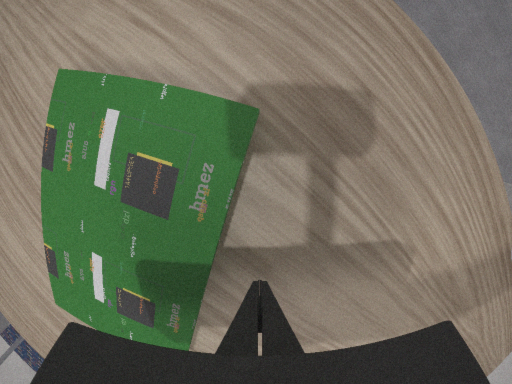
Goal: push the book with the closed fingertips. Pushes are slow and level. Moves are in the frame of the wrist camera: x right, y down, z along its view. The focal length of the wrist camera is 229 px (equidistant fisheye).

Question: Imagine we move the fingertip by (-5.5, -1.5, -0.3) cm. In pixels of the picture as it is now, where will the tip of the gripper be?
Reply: (161, 262)

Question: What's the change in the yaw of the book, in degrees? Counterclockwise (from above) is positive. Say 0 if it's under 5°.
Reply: 0

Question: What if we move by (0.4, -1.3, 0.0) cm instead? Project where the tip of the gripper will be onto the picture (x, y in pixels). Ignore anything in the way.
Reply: (267, 268)
